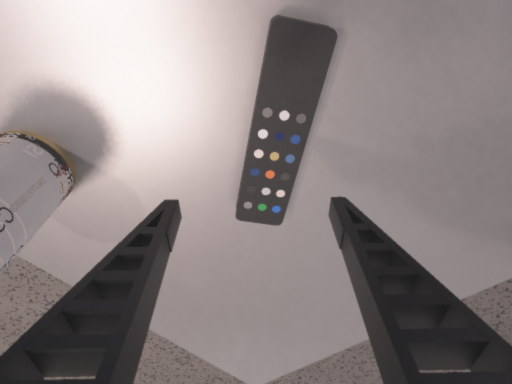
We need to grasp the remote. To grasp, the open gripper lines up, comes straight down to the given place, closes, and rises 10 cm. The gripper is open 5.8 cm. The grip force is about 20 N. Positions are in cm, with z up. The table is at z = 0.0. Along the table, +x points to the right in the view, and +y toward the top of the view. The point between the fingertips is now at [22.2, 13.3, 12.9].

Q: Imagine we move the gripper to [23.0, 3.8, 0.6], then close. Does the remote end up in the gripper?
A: Yes.
